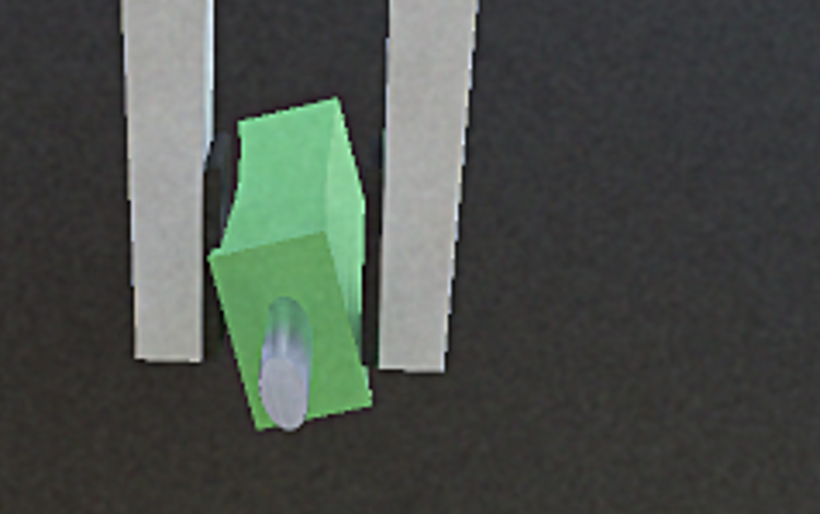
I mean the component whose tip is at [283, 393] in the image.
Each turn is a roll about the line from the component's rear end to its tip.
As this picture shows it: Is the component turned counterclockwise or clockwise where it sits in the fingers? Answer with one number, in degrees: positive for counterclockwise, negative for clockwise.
16
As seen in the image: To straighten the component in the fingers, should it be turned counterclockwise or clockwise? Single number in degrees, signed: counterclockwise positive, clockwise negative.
-16
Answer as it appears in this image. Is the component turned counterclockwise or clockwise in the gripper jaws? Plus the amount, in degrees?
16° counterclockwise
